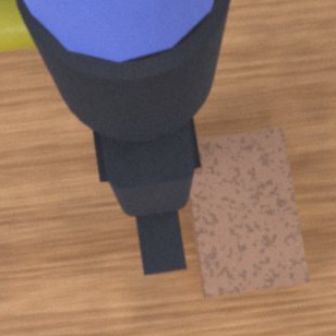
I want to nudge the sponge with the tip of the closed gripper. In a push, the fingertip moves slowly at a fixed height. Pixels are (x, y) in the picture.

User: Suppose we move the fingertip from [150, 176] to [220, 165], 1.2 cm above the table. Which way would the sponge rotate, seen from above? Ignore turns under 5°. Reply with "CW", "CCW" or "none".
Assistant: CW
